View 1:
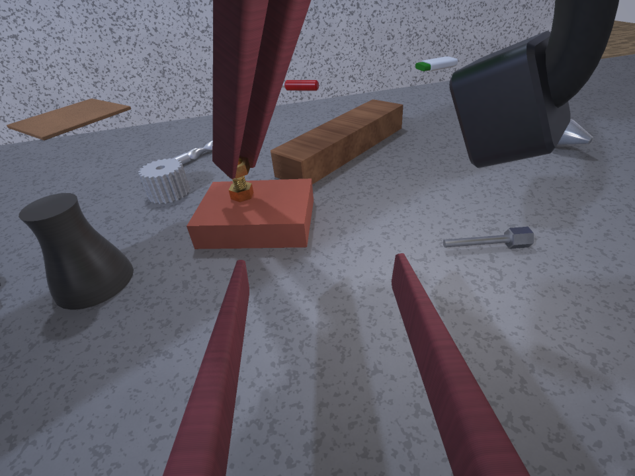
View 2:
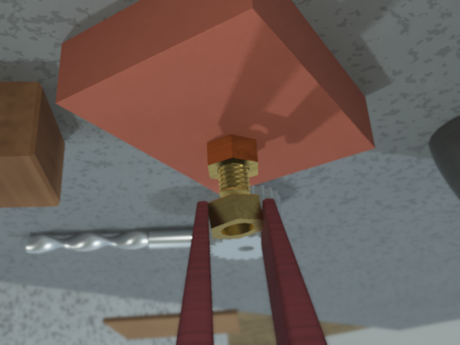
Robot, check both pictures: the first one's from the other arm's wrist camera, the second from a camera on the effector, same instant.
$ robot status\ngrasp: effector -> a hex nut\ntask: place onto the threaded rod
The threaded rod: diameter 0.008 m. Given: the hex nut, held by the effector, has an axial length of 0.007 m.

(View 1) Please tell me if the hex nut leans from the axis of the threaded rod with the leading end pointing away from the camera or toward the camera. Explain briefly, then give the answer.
If it were straight, the hex nut would be seen about 64° from end-on
It's seen about 61° from end-on
Its tail end leans 64 - 61 = 3° toward the camera, so its leading end points away from the camera
=> away
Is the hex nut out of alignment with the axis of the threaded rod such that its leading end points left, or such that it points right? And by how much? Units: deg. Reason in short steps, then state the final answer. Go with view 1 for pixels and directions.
Leading end at (238, 172)
10 mm back along its center line: (234, 157)
If it were straight, that would be at (235, 156)
The difference has a component of 1.5 px left
At about 1.76 px/mm, that's 1.5 / 1.76 = 0.9 mm
Its tail end leans asin(0.9 / 10) = 5° that way, so its leading end points right
=> 5° right
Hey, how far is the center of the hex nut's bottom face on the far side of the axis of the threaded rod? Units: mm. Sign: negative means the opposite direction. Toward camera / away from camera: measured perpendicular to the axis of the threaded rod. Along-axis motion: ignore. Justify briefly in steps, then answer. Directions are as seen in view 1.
View 1: leading end at (238, 172), threaded rod at (237, 176)
View 2: leading end at (233, 204), threaded rod at (235, 195)
Let g be the gap along the axis, d the offset away from view 1's camera, and s the offset to the right in view 1
s ≈ 1.2 mm
In view 1 it looks 2.3 mm out along the axis: 0.9 g + 0.44 d = 2.3
In view 2 it looks -0.6 mm across the axis (right is positive): -0.64 d - 0.76 s = -0.6
Solving: g = 2.8 mm, d = -0.5 mm
=> -0.5
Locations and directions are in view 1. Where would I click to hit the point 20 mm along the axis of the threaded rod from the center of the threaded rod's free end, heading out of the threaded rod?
(230, 144)
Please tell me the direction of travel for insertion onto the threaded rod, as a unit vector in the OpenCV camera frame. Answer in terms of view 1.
[0.07, 0.79, 0.61]
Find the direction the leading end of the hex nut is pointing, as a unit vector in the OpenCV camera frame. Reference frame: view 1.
[0.14, 0.73, 0.67]
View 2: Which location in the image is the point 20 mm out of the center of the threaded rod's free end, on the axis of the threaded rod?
(240, 272)
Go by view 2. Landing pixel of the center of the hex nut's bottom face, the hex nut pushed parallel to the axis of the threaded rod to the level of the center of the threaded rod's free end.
(232, 193)
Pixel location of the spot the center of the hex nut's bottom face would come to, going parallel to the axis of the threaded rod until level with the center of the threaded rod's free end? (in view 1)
(239, 176)
